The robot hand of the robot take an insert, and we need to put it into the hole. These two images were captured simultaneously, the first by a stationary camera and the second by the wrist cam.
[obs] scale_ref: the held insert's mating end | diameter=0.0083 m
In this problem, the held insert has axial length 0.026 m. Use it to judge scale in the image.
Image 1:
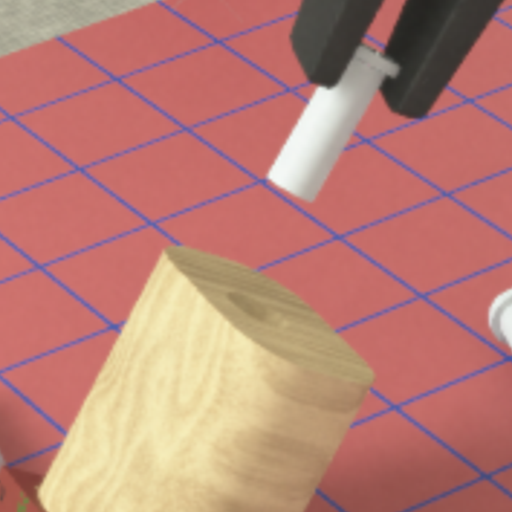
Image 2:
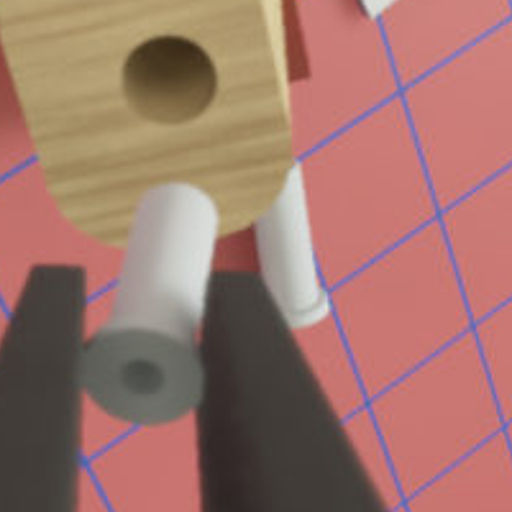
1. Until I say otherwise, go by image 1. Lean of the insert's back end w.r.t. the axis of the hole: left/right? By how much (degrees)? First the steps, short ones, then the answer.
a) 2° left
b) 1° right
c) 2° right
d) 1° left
Tip at (289, 189)
20 mm back along its center line: (352, 80)
If it were straight, that would be at (347, 80)
The difference has a component of 4.5 px right
At about 6.38 px/mm, that's 4.5 / 6.38 = 0.7 mm
Its back end leans asin(0.7 / 20) = 2° that way, so its tip points left
Answer: c
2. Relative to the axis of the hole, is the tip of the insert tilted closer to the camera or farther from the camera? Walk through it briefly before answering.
If it were straight, the insert would be seen about 77° from end-on
It's seen about 84° from end-on
Its back end leans 84 - 77 = 7° farther from the camera, so its tip points closer to the camera
Answer: closer
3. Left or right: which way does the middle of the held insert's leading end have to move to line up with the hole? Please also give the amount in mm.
4.3 mm right
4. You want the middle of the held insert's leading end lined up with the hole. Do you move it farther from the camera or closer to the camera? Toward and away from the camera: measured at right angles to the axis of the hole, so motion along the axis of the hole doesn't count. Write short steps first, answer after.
Image 1: tip at (289, 189), hole at (257, 309)
Image 2: tip at (176, 217), hole at (168, 81)
Let g be the gap along the axis, d the offset away from image 1's camera, and s the offset to the right in image 1
s ≈ -4.3 mm
In image 1 it looks 19.4 mm out along the axis: 0.97 g + 0.26 d = 19.4
In image 2 it looks 13.6 mm out along the axis: 0.38 g + 0.87 d - 0.32 s = 13.6
Solving: g = 18.4 mm, d = 6.0 mm
Answer: closer
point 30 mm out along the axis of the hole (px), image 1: (343, 146)
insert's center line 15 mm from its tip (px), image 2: (157, 305)
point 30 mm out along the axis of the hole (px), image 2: (157, 205)
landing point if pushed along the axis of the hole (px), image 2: (181, 141)
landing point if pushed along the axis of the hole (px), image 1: (237, 288)
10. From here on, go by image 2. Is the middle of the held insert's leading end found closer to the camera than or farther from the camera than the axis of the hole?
farther
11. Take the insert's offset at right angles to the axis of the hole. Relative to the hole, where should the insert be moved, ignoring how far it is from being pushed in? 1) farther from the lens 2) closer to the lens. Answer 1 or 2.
2
